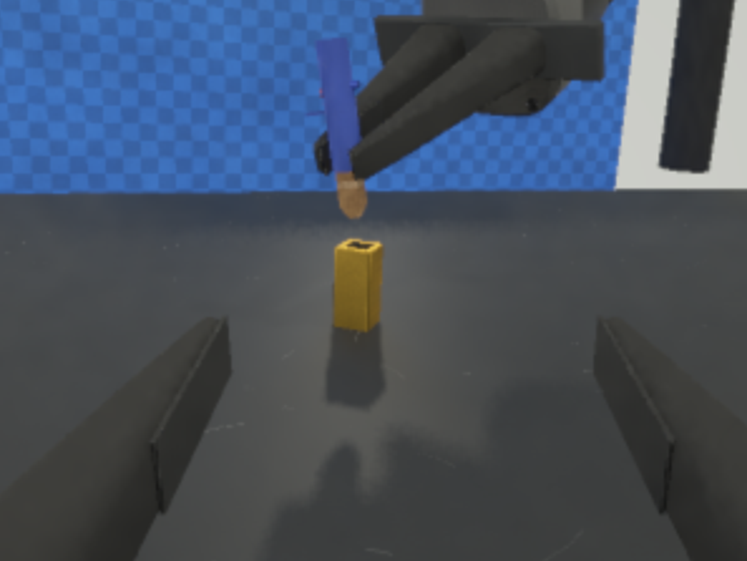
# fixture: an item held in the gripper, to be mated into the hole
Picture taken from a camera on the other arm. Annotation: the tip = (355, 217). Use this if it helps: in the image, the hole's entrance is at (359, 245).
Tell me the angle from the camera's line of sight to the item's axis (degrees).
82°

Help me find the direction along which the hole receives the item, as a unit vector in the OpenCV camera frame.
[-0.06, 0.97, 0.25]

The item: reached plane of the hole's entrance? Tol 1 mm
no

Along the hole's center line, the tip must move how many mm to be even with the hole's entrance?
9.2 mm

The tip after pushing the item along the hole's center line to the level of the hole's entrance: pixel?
(354, 248)

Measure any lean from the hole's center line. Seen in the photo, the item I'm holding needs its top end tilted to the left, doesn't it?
No

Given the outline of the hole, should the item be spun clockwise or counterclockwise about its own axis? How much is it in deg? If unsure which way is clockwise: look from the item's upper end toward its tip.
Can't tell exactly from this view: probably between 41° clockwise and 13° counterclockwise. A closer look or another angle would help.

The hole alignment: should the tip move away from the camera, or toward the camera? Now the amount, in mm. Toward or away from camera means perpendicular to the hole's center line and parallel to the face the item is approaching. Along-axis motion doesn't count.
Hard to tell from this view: probably between 4.0 mm toward and 9.0 mm away. I'd look again from closer, or from another side.

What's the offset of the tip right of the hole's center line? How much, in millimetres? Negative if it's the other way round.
-1.5

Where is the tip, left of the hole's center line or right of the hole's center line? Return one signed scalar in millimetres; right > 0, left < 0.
-1.5

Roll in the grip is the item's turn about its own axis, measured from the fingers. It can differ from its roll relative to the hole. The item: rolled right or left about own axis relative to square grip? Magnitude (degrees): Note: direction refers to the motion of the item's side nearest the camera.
Unclear from this view: probably between 0° and 55° right. A closer look or another angle would help.
